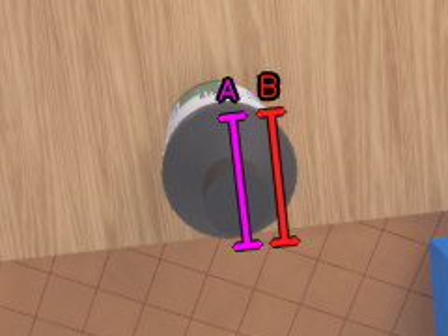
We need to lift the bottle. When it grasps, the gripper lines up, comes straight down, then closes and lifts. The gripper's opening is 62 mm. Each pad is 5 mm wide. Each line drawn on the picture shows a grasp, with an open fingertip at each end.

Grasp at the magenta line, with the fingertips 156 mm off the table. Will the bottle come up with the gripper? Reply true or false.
true
